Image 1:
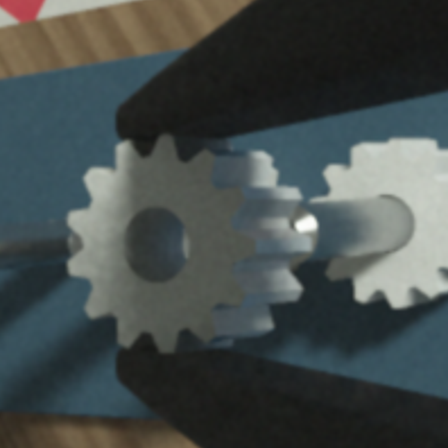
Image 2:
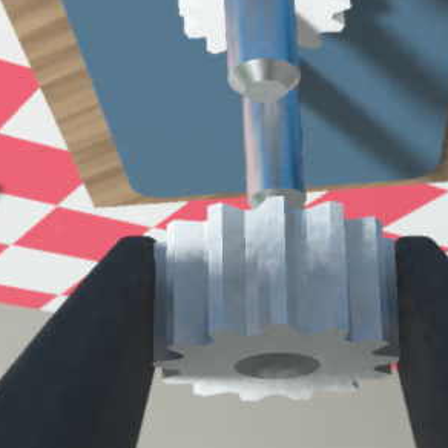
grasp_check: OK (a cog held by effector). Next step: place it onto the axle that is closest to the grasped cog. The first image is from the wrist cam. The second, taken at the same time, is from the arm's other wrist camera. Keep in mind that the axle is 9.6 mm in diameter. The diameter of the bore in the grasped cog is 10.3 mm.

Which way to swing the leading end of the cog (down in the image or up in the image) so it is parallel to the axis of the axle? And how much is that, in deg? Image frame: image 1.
Up, 2°

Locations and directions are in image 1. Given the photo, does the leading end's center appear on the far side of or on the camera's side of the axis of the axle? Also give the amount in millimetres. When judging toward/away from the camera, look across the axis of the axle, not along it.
Camera's side, 2 mm

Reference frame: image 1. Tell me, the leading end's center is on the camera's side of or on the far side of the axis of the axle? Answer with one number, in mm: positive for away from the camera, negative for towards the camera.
-2

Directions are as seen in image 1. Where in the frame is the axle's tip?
(282, 234)

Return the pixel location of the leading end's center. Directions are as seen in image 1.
(214, 242)

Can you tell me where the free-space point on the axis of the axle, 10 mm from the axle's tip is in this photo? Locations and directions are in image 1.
(250, 238)

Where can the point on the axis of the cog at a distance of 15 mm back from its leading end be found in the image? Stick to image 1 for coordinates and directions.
(155, 244)

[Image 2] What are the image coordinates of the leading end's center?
(274, 249)

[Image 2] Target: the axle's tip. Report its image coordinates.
(265, 91)

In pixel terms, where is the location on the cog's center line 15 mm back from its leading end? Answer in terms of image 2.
(277, 365)

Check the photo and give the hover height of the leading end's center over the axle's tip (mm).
23 mm

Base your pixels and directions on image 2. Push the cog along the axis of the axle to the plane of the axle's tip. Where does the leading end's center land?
(263, 84)

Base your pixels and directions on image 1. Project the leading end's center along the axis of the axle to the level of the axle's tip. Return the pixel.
(293, 233)

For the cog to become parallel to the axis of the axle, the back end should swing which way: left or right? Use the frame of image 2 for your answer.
Right

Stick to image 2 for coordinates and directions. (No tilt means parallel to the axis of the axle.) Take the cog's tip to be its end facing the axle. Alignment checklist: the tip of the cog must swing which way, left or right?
left
